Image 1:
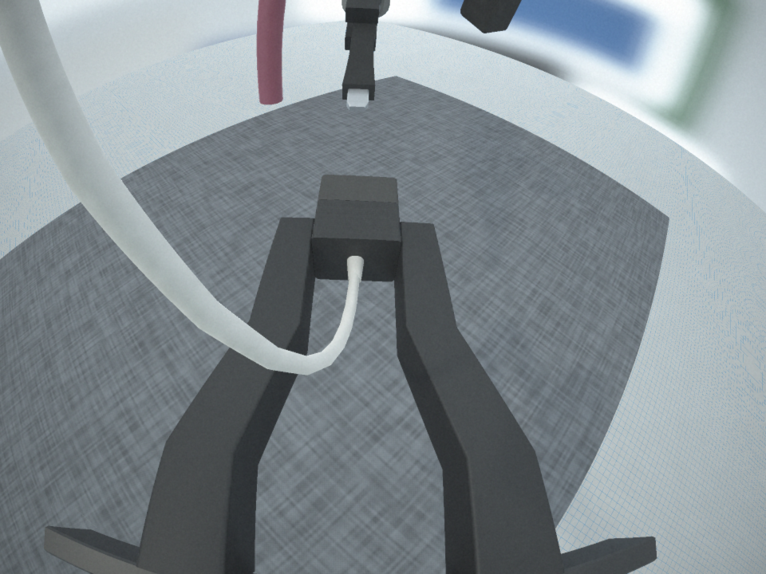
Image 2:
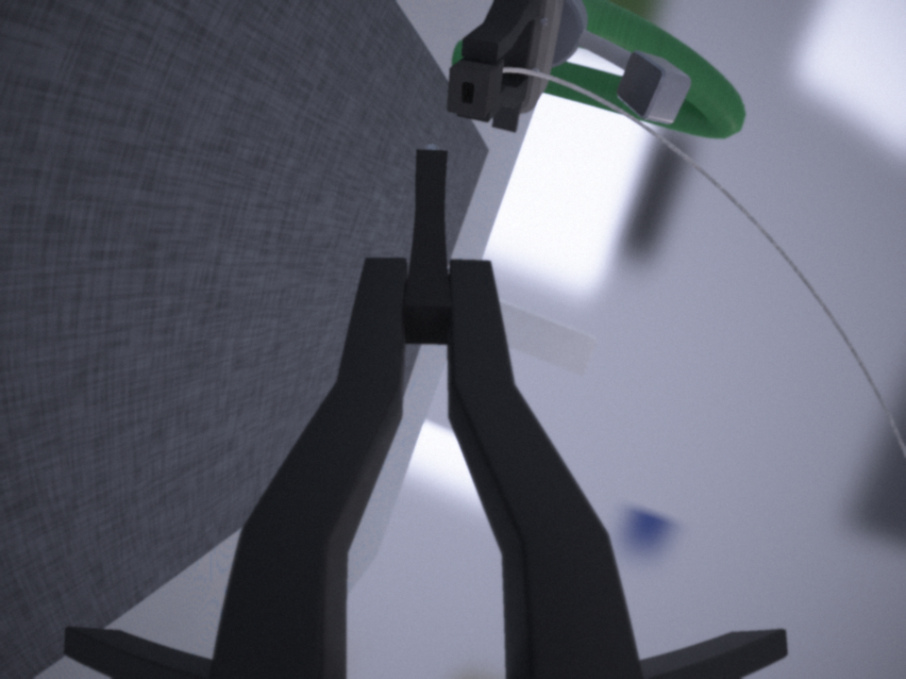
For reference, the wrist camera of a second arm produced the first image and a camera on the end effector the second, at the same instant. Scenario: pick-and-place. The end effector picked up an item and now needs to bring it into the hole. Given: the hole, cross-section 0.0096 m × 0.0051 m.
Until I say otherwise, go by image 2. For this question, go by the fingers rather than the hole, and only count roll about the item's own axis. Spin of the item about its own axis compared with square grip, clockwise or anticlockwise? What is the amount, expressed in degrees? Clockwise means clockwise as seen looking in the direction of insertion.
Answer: 1° clockwise

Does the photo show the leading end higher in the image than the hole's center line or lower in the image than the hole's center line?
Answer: Lower

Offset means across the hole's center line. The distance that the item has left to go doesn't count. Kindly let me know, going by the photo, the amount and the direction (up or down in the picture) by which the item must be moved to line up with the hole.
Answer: Up, 2.7 mm

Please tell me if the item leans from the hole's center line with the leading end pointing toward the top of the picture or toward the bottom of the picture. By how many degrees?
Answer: 1° up

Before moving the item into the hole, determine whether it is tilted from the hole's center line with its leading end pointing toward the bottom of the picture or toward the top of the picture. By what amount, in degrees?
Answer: 1° up

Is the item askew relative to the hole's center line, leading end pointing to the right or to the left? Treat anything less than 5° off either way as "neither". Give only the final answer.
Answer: Left

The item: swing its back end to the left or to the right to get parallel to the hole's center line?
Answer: Left

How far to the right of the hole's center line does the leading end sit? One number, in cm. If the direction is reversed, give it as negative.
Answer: 0.42

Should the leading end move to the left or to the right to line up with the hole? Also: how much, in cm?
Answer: 0.42 cm left

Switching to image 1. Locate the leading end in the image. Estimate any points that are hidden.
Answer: [357, 109]

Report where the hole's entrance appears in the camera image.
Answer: [358, 198]

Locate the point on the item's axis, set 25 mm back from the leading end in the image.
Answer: [360, 68]

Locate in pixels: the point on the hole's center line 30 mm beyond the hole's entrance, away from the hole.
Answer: [361, 143]

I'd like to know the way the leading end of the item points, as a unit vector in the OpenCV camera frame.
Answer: [-0.02, 0.97, -0.25]

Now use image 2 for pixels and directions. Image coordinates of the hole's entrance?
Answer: [467, 92]

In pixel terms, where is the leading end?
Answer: [431, 152]

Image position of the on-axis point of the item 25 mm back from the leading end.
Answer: [430, 197]

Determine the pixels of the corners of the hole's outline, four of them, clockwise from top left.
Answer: [462, 81], [474, 83], [472, 104], [460, 102]

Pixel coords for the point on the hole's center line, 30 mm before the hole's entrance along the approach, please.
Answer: [441, 120]

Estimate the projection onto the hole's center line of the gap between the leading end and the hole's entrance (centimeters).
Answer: 4.94

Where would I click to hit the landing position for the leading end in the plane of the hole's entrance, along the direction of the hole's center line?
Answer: [477, 100]

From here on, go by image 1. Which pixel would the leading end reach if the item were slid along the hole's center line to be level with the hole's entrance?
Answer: [350, 186]
